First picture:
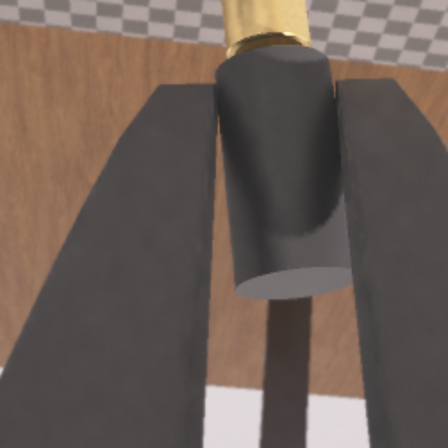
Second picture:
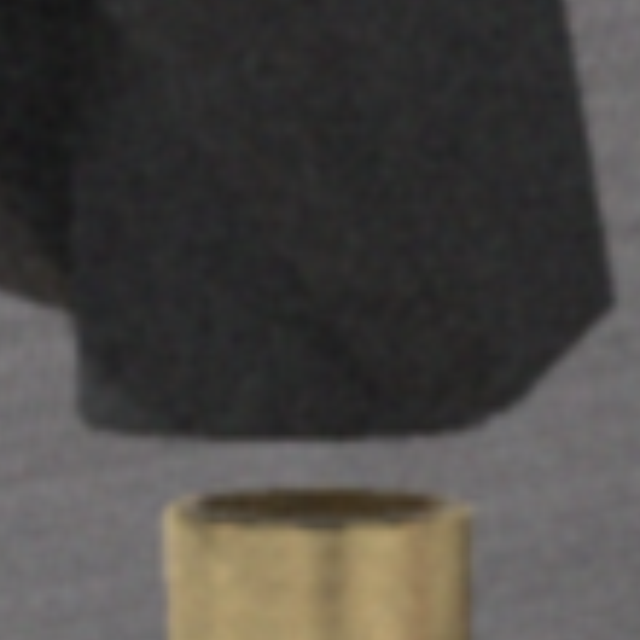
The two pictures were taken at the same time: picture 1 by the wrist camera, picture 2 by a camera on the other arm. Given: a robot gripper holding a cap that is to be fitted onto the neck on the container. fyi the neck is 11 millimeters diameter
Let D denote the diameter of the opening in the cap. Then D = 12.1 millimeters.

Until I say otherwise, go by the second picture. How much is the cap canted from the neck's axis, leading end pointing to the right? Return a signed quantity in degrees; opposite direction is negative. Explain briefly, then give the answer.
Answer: Leading end at (285, 421)
10 mm back along its center line: (284, 132)
If it were straight, that would be at (284, 132)
The difference has a component of 0.0 px to the left
At about 28.76 px/mm, that's 0.0 / 28.76 = 0.0 mm
Its back end leans asin(0.0 / 10) = 0° that way
Final answer: 0

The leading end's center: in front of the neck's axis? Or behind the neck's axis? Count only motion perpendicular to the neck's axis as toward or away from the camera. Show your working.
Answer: The second picture: leading end at (285, 421), neck at (320, 503)
The first picture: leading end at (272, 68), neck at (269, 52)
Let g be the gap along the axis, d the offset away from the second picture's camera, and s the offset to the right in the second picture
s ≈ -1.2 mm
In the second picture it looks 2.9 mm out along the axis: 0.99 g + 0.12 d = 2.9
In the first picture it looks 0.1 mm across the axis (right is positive): 0.75 d - 0.67 s = 0.1
Solving: g = 3.0 mm, d = -0.9 mm
Final answer: in front
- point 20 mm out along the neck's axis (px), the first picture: (287, 201)
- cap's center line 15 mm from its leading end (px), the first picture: (285, 181)
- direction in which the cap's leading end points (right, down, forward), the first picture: [-0.11, -0.89, 0.43]
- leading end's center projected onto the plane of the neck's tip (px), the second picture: (285, 506)
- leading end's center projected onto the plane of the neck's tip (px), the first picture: (269, 47)

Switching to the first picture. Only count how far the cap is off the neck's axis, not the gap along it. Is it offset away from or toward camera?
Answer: Toward

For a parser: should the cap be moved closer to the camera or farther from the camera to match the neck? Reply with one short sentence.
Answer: It should be moved farther from the camera.
